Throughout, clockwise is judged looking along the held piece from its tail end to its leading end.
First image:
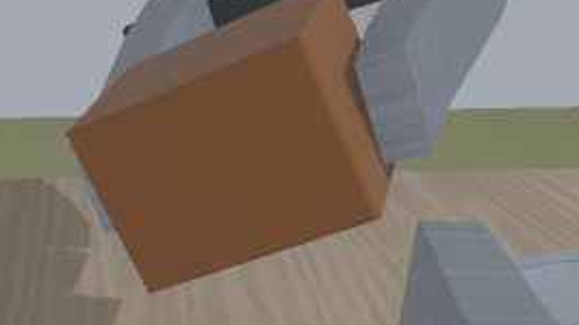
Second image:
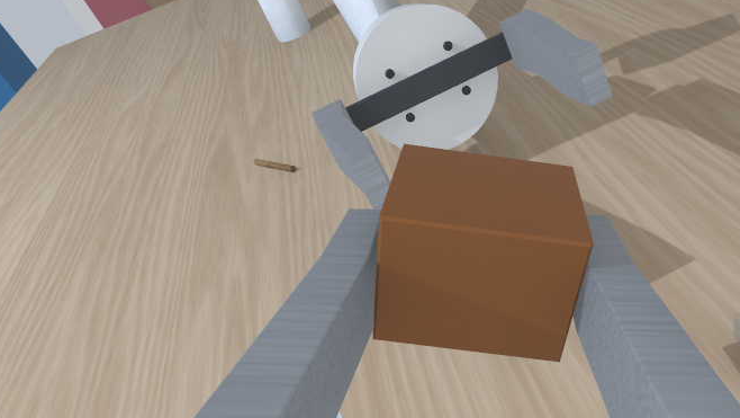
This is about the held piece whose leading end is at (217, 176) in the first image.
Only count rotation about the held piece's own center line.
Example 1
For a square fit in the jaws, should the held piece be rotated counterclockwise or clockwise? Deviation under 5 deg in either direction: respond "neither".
Counterclockwise
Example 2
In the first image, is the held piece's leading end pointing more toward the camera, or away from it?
Toward
